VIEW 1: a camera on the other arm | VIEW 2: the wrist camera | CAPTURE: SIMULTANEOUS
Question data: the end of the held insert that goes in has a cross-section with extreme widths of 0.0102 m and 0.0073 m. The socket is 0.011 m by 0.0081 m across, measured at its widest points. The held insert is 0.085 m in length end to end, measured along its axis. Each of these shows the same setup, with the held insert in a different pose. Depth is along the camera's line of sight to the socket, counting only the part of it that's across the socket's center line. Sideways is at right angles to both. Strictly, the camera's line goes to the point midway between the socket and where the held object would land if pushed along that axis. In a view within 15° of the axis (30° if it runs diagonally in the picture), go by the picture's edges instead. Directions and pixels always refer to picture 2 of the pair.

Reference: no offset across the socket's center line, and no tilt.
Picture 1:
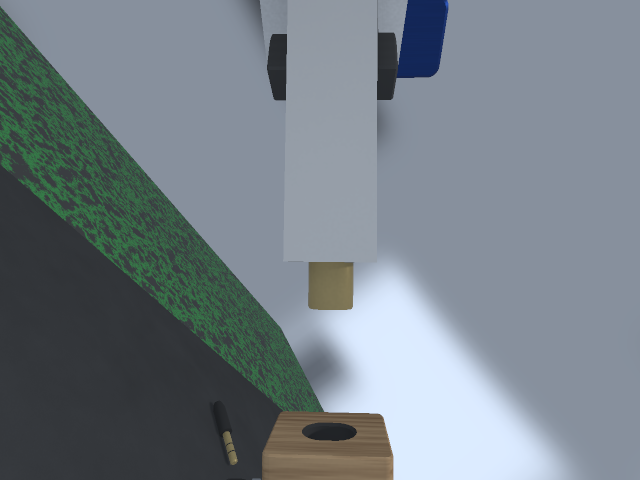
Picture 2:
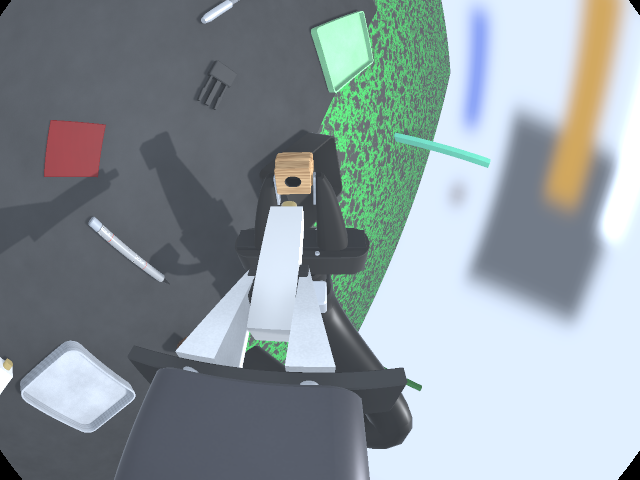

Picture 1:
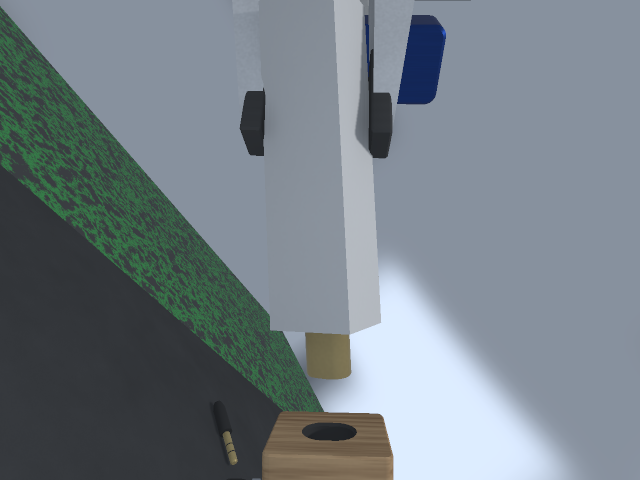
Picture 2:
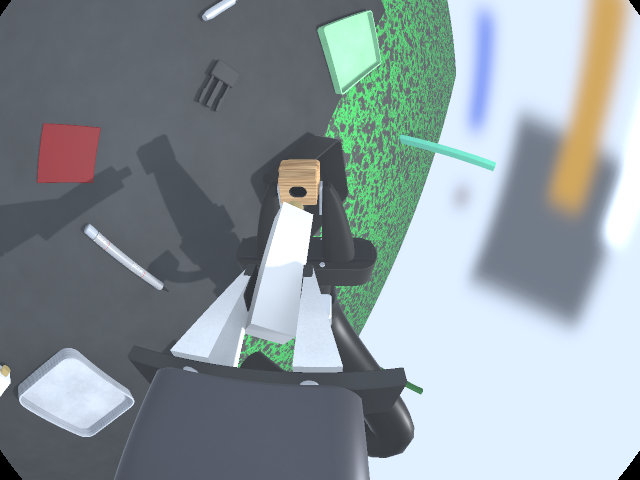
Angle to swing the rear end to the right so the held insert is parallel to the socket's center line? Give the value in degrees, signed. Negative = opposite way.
3
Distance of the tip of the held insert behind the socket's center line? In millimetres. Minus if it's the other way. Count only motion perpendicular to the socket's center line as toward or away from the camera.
1.5
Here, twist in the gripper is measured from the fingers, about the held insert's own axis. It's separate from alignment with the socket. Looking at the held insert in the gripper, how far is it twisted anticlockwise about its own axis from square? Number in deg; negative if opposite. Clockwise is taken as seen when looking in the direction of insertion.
-28
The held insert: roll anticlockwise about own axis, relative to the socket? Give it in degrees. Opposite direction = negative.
-28
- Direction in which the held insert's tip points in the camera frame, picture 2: [0.08, -0.71, 0.70]

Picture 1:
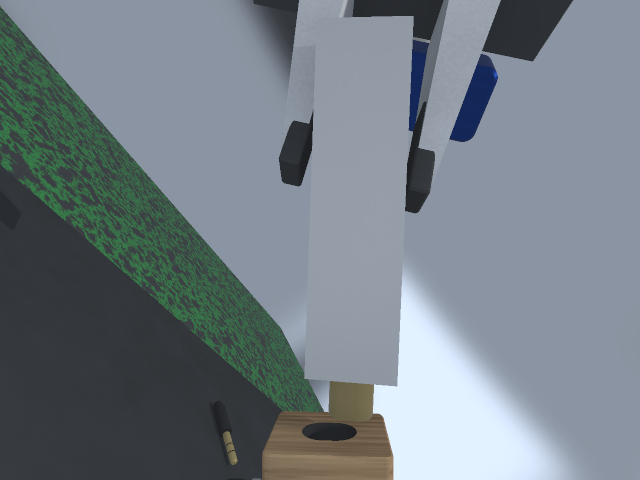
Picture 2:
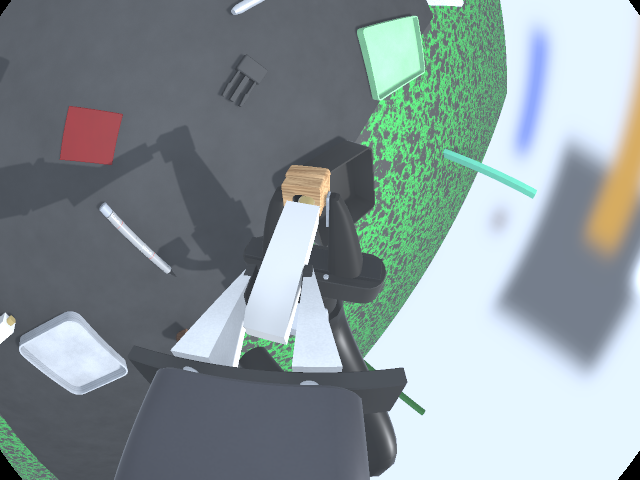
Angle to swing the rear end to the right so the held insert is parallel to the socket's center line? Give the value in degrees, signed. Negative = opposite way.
-4
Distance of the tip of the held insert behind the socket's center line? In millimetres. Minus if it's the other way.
-4.6
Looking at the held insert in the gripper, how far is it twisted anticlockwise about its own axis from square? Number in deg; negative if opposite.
-3
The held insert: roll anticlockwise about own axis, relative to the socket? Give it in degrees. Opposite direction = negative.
-4
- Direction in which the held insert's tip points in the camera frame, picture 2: [0.19, -0.77, 0.61]

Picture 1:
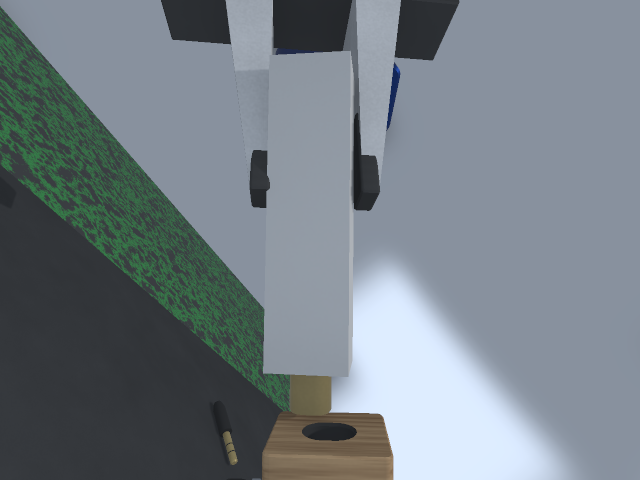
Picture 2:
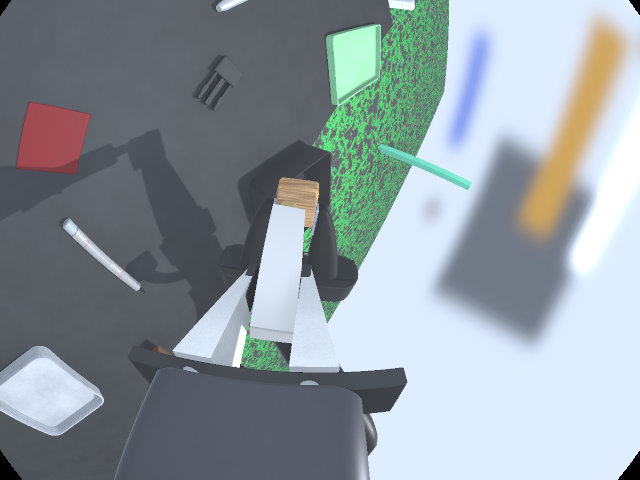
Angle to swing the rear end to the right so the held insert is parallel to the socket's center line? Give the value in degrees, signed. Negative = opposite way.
0
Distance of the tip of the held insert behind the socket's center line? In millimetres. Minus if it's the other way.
-7.9
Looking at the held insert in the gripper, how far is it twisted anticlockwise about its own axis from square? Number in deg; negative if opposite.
-14
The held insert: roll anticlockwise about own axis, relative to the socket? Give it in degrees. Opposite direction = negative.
-5
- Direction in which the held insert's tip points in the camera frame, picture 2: [0.00, -0.72, 0.69]
